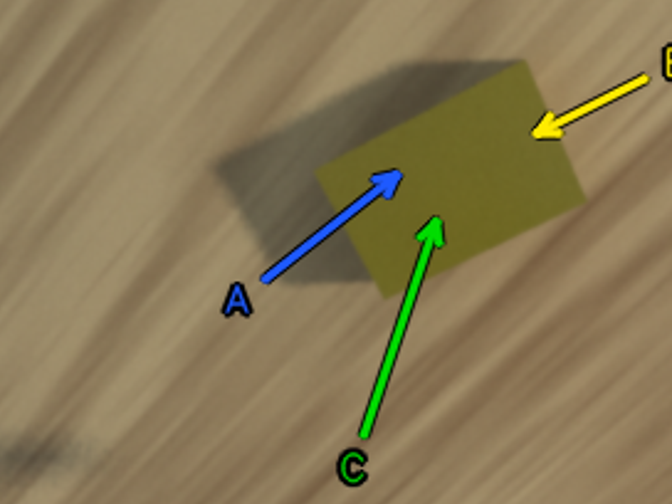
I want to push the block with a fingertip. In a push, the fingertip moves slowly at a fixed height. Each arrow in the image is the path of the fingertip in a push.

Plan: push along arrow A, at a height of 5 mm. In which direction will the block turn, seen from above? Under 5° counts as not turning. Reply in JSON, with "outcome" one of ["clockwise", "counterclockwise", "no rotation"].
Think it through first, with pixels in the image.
The push goes from [265, 279] to [396, 175].
In the image, it goes mostly right.
The center of mass is at [453, 180].
The push's line passes above the center of mass.
Pushing right, above the center of mass, turns it clockwise.
Answer: {"outcome": "clockwise"}
